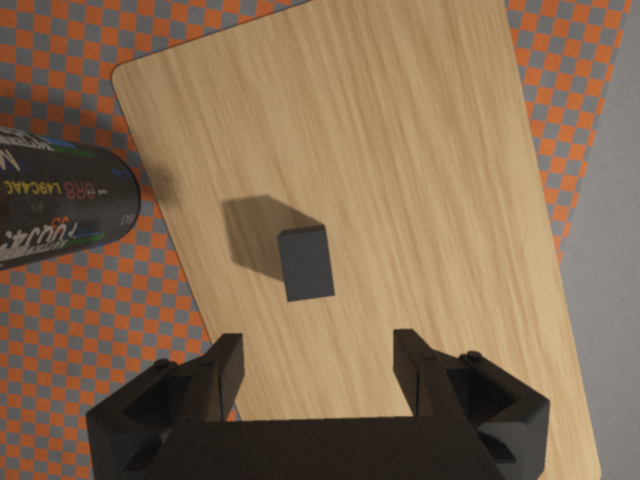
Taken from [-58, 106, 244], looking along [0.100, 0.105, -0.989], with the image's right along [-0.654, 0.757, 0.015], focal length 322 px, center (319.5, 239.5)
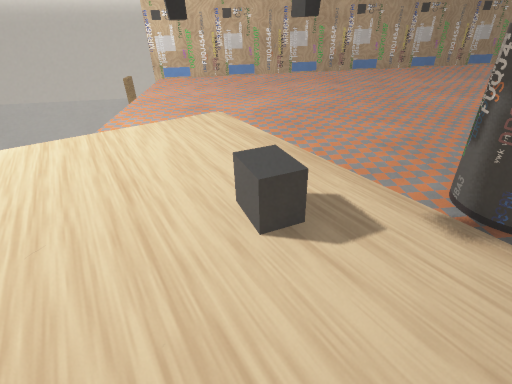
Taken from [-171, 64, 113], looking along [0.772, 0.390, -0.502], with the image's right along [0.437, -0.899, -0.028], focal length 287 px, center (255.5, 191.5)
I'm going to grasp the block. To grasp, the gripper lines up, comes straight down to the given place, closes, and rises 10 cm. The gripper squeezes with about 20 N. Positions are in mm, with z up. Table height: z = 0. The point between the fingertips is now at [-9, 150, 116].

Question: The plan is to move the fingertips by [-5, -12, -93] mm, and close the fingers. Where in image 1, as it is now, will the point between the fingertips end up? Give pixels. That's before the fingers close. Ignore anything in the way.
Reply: [308, 271]

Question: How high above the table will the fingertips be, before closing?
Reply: 23 mm

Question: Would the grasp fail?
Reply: No

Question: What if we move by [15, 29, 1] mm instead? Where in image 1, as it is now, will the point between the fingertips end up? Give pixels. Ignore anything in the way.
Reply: [346, 420]

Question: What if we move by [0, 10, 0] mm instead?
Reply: [337, 367]

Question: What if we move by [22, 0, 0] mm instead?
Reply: [285, 388]

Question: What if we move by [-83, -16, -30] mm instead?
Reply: [404, 178]

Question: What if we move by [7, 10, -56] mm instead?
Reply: [322, 325]

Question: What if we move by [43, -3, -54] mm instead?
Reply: [267, 357]

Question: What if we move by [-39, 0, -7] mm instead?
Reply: [377, 279]
